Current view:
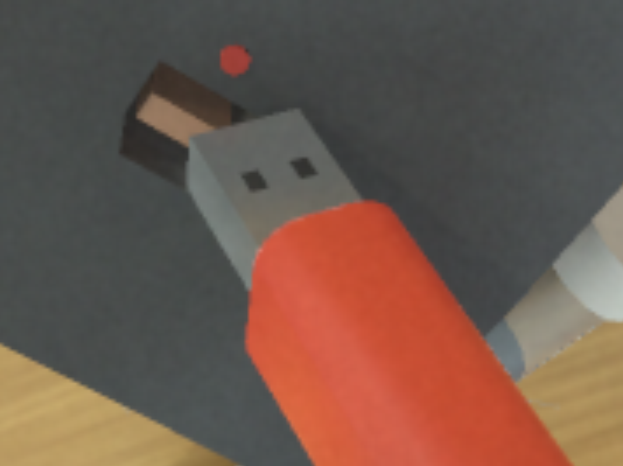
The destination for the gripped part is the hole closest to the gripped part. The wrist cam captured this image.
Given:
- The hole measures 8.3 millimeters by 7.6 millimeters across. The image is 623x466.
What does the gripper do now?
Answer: Tilt the gripped part's tail end 25° left and 14° toward the camera, pivoting on its tip. Turn it 32° clockwise, as seen from its tail end. Shift the gripped part 0.0039 m left and 0.0009 m toward the camera. Then slide it straight in.
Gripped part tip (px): (239, 160)
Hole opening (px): (183, 132)
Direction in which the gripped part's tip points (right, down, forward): [-0.40, -0.72, 0.57]
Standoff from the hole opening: 0.0020 m
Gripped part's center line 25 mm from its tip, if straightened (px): (237, 377)
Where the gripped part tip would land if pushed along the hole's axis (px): (239, 146)
